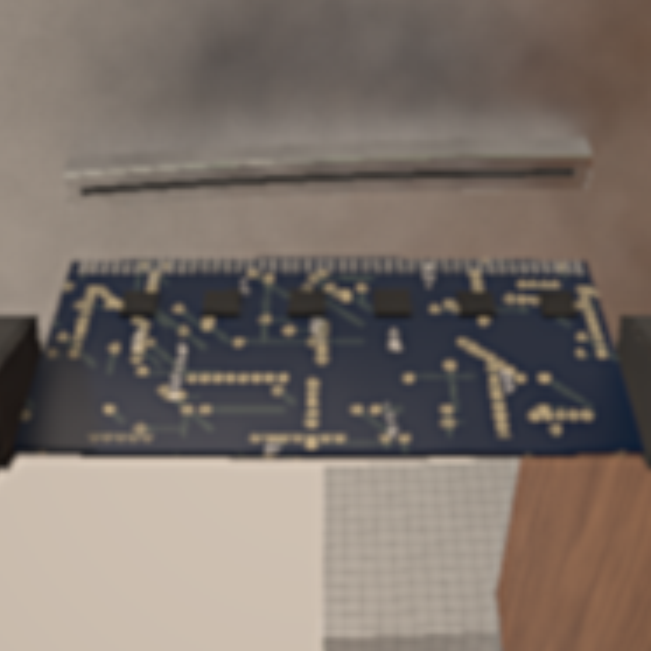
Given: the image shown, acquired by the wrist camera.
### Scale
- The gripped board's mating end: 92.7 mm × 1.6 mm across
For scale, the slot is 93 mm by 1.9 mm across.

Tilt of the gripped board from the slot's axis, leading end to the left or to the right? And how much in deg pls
0 degrees
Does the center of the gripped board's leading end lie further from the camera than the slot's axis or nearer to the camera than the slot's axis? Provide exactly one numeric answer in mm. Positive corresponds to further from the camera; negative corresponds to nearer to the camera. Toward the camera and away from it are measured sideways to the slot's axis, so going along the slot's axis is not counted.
+7.8
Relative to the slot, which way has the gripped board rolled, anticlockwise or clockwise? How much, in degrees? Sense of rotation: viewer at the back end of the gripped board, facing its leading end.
3 degrees clockwise
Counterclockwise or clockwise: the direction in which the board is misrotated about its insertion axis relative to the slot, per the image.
clockwise
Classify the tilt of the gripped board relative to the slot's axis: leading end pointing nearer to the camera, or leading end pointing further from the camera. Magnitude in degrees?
0 degrees
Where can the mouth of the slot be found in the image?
(325, 177)
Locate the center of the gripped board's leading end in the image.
(328, 260)
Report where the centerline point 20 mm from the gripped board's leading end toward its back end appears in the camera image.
(328, 338)
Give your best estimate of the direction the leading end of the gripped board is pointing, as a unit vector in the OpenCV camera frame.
[0.00, -0.71, 0.71]
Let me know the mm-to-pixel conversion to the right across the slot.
5.5
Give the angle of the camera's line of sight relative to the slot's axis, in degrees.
33
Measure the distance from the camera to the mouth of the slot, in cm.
17.0 cm
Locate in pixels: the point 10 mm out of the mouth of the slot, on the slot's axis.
(325, 208)
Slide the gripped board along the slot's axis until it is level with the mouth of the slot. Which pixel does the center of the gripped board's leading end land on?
(328, 212)
